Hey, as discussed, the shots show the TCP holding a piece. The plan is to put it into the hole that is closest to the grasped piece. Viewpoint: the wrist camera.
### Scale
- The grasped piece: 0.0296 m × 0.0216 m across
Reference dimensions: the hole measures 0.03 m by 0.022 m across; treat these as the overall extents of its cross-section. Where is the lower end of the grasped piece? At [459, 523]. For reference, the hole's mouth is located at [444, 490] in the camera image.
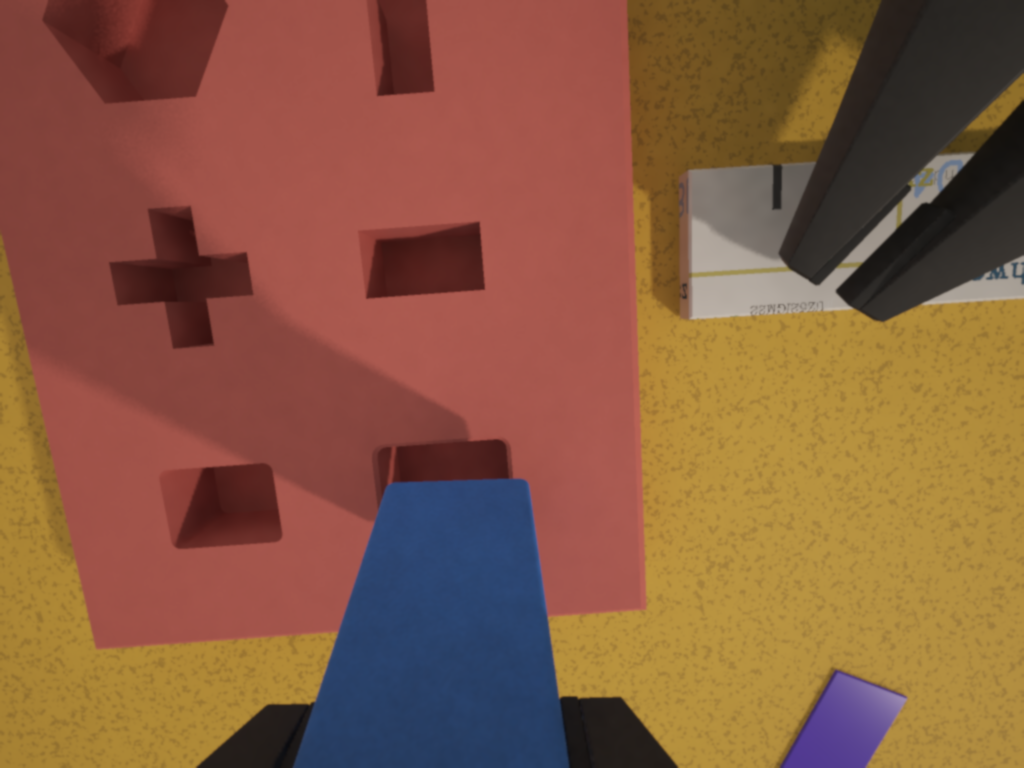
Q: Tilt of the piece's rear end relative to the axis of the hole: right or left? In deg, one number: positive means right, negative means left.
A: 5
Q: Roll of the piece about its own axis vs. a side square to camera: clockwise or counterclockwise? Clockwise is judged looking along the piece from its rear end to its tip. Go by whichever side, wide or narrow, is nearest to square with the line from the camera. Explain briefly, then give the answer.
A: Across its tip, its midline runs from [389, 526] to [529, 520]
Square to the camera, that would run from [389, 519] to [528, 527]
So it's rolled about 6° counterclockwise
Answer: counterclockwise
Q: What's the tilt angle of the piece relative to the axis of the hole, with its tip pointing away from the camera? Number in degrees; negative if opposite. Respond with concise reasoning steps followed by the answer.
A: If it were straight, the piece would be seen about 26° from end-on
It's seen about 39° from end-on
Its rear end leans 39 - 26 = 13° away from the camera, so its tip points towards the camera
Answer: -13
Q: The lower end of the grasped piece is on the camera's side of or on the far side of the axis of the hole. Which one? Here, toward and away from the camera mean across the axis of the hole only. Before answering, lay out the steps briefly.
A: Tip at [459, 523], hole at [444, 490]
Gap along the axis ≈ 9.7 mm
Pushed straight in, it lands at [463, 504]
Its miss has a component of 9.4 px away from the camera
Scale that way ≈ 4.09 px/mm
Offset = 9.4 / 4.09 = 2.3 mm
Answer: far side
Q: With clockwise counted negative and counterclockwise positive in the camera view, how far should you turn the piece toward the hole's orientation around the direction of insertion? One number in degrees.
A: +3°
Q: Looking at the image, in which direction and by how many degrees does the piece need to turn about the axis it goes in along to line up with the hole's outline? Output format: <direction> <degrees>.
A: counterclockwise 3
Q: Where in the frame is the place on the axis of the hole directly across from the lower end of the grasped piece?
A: [439, 508]
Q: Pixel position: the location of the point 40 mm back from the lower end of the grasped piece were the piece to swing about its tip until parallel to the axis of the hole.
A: [431, 665]
